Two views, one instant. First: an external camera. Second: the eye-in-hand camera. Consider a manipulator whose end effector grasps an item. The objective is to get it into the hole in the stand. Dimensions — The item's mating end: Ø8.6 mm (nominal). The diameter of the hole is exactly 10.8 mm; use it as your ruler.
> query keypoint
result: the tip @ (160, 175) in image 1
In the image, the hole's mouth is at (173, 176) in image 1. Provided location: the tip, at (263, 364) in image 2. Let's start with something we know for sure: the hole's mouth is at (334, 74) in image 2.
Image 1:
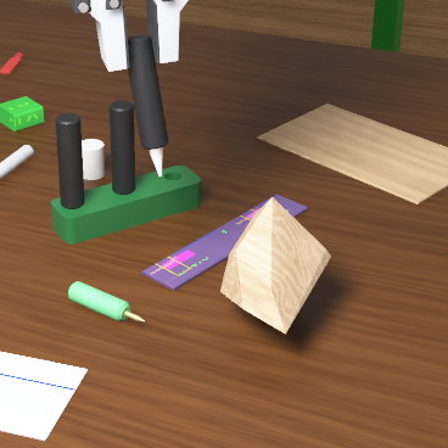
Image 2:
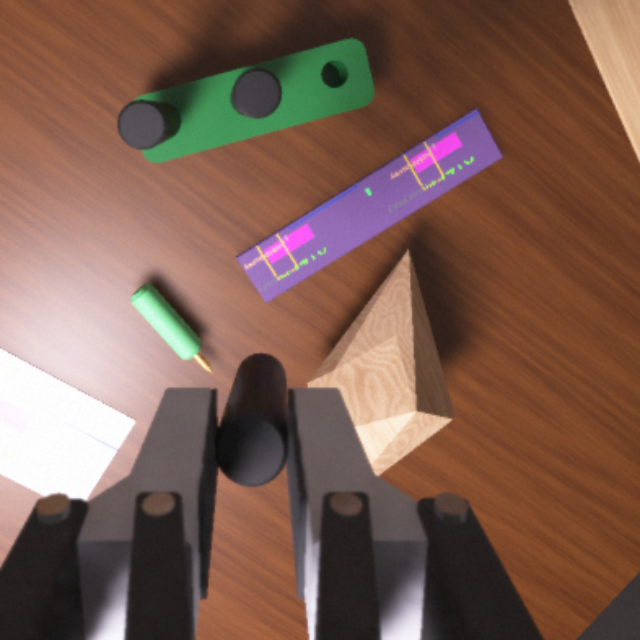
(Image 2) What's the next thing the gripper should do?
Tilt the item's tail end 6° to the right and 13° toward the bottom of the picture, pivoting on its tip. Shift the item 0.032 m to the right and 0.095 m toward the top of the picture. Then push it straight in.
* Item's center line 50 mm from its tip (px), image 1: (144, 84)
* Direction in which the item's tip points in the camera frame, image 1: [0.17, 0.94, 0.28]
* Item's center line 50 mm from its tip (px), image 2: (256, 411)
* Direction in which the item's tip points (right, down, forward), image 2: [0.05, 0.06, 1.00]
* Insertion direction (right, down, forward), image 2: [-0.05, -0.17, 0.98]
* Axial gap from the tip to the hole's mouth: 0.054 m
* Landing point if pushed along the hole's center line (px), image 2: (254, 307)
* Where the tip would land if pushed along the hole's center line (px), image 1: (161, 262)

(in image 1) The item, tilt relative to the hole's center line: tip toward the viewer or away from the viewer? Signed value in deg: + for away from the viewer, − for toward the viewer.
-11

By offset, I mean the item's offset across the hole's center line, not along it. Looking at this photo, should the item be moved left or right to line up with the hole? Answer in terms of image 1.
It should be moved right.

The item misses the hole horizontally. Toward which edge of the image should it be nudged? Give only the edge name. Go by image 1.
right
